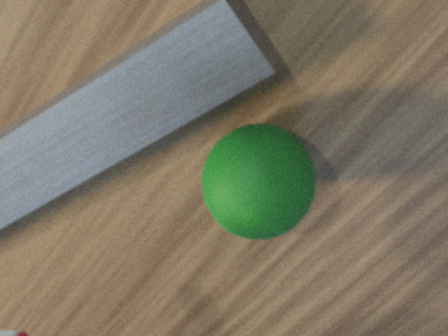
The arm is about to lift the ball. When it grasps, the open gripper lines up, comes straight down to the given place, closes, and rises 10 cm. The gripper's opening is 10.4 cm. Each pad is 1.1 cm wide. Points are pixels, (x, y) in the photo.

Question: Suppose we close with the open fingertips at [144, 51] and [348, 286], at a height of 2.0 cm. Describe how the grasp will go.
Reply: It's held firmly, and lifts cleanly.
